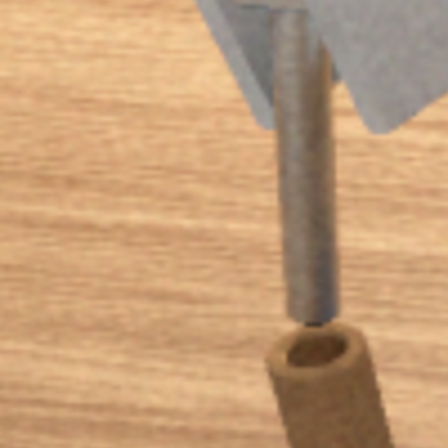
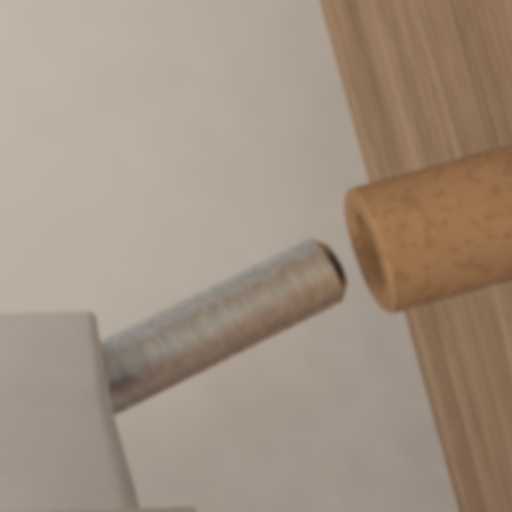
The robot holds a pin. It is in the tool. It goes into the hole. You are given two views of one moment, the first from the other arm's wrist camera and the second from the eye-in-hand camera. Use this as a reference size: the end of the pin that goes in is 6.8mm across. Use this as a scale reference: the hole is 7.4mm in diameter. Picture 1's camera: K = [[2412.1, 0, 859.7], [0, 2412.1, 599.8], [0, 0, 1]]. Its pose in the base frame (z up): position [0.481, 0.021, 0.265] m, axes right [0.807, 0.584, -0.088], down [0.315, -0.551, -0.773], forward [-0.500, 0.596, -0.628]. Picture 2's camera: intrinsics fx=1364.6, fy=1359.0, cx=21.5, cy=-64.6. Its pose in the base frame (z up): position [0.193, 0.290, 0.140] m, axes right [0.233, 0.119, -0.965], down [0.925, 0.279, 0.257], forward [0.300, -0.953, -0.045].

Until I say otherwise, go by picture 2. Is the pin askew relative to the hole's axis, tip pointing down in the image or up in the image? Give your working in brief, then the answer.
Tip at (334, 264)
20 mm back along its center line: (151, 355)
If it were straight, that would be at (136, 320)
The difference has a component of 38.2 px down in the image
At about 10.88 px/mm, that's 38.2 / 10.88 = 3.5 mm
Its back end leans asin(3.5 / 20) = 10° that way, so its tip points up in the image
So: up
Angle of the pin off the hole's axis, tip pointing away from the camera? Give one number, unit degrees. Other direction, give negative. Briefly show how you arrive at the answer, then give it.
If it were straight, the pin would be seen about 79° from end-on
It's seen about 76° from end-on
Its back end leans 79 - 76 = 3° closer to the camera, so its tip points farther from the camera
So: 3
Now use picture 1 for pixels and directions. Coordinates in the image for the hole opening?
(315, 348)
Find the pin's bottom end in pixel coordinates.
(313, 317)
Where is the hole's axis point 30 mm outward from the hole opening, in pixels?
(255, 128)
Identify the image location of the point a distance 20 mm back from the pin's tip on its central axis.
(306, 168)
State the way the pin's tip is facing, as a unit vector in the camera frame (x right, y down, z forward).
[-0.09, 0.81, 0.59]
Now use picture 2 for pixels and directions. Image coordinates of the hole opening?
(366, 251)
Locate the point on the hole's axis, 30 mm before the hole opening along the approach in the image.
(72, 333)
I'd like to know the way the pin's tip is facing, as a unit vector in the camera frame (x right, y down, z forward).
[0.90, -0.40, 0.15]
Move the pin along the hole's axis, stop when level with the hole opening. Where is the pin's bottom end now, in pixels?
(370, 254)
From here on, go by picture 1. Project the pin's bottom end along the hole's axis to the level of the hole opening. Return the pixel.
(320, 343)
